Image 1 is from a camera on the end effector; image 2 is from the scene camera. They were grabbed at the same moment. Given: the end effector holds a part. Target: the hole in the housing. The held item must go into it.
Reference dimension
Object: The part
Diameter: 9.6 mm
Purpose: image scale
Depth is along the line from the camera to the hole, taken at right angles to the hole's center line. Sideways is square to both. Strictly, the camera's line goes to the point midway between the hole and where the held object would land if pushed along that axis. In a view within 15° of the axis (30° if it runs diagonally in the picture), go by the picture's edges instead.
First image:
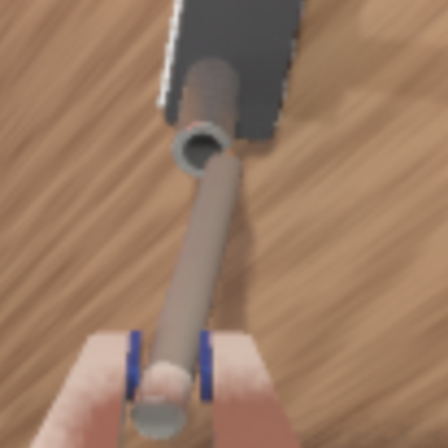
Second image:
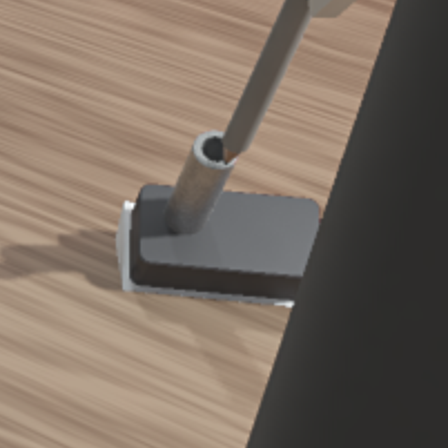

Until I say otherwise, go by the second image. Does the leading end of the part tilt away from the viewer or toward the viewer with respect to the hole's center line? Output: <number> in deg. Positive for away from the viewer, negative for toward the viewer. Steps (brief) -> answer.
If it were straight, the part would be seen about 34° from end-on
It's seen about 39° from end-on
Its back end leans 39 - 34 = 5° away from the viewer, so its leading end points toward the viewer
=> -5
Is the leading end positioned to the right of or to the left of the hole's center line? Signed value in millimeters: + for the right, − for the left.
5.0
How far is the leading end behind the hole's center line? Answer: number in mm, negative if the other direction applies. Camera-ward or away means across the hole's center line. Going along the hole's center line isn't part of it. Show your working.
The second image: leading end at [225, 164], hole at [216, 149]
The first image: leading end at [230, 149], hole at [202, 151]
Let g be the gap along the axis, d the offset away from the second image's camera, and s the offset to the right in the second image
s ≈ 5.0 mm
In the second image it looks -3.8 mm out along the axis: 0.57 g + 0.82 d - 0.01 s = -3.8
In the first image it looks -1.6 mm out along the axis: 0.44 g - 0.36 d - 0.82 s = -1.6
Solving: g = 1.2 mm, d = -5.4 mm
=> -5.4
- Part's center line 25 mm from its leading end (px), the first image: [219, 190]
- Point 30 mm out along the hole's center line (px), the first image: [195, 205]
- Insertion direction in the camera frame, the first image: [0.06, -0.55, 0.84]
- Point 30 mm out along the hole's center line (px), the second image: [238, 101]
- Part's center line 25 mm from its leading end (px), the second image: [245, 121]
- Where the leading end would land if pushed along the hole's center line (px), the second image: [224, 166]
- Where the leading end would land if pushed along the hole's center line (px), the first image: [230, 147]
